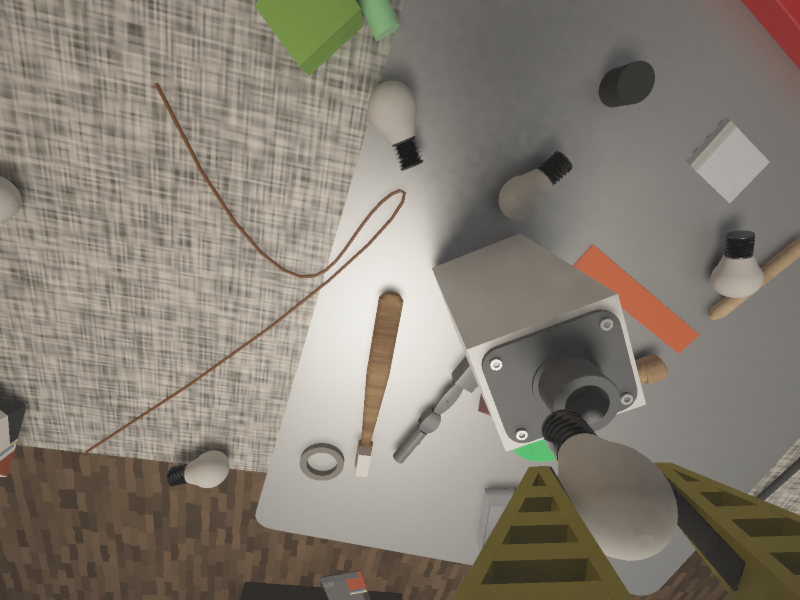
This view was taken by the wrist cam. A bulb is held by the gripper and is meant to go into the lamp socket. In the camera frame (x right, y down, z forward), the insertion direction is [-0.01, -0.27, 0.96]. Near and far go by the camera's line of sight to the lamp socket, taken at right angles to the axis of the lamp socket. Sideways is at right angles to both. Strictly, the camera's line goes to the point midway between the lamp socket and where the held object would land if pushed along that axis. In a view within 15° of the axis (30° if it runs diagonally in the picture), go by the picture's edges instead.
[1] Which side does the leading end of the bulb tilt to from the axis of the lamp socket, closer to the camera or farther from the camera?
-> farther
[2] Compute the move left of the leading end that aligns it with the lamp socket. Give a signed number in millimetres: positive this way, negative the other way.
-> -11
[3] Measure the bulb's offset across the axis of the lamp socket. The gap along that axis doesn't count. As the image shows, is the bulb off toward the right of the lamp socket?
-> No
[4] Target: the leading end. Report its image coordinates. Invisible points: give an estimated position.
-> (562, 427)
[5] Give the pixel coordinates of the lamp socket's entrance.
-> (587, 405)
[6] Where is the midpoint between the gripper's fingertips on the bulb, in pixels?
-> (598, 475)
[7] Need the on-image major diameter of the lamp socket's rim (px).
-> 46 px
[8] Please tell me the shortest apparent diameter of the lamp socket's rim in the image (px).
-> 38 px
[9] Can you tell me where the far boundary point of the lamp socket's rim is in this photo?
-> (599, 420)
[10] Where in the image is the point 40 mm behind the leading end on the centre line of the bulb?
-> (638, 532)
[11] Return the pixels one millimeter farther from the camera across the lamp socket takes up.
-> 2.5
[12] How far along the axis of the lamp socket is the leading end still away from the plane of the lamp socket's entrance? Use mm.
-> 11 mm
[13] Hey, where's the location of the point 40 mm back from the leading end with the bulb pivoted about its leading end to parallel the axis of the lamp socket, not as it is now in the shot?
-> (640, 537)
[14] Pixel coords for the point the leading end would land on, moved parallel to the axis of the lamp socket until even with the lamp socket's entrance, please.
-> (549, 409)
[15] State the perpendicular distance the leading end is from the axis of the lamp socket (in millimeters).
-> 13 mm
